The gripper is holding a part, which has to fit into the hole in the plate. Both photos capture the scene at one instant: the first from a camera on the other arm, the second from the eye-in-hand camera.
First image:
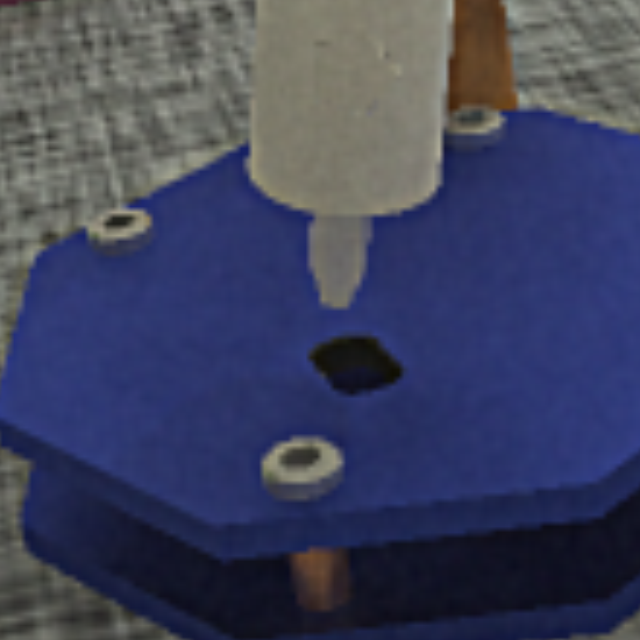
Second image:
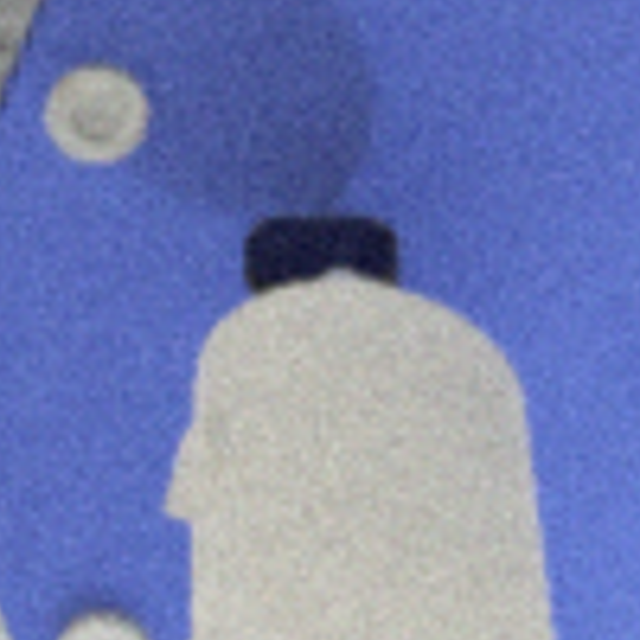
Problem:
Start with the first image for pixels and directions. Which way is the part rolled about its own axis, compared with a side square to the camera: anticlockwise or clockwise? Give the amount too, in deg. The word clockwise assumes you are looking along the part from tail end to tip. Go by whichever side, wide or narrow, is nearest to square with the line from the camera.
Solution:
Unclear from this view: probably between 21 degrees clockwise and 6 degrees anticlockwise. I'd look again from closer, or from another side.
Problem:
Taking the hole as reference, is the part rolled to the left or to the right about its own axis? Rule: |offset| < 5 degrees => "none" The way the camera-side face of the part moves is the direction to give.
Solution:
left
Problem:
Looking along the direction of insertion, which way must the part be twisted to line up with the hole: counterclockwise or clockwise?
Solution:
counterclockwise
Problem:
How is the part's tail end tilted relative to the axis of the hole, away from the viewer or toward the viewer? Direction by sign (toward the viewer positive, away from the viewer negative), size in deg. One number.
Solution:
-4
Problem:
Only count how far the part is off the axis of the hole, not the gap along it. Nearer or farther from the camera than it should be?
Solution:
farther
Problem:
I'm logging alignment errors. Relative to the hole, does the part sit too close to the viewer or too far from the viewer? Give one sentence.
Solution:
It sits too far from the viewer.
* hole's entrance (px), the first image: (355, 363)
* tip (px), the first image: (336, 296)
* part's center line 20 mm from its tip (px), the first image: (349, 83)
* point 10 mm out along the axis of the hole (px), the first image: (340, 265)
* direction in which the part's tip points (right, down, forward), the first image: [-0.12, 0.91, 0.40]
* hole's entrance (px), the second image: (321, 262)
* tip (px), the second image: (355, 292)
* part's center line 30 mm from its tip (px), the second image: (370, 581)
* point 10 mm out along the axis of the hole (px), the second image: (324, 318)
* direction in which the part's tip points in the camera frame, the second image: [0.00, -0.48, 0.88]
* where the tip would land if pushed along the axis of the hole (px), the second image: (353, 260)
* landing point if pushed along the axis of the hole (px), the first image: (345, 353)
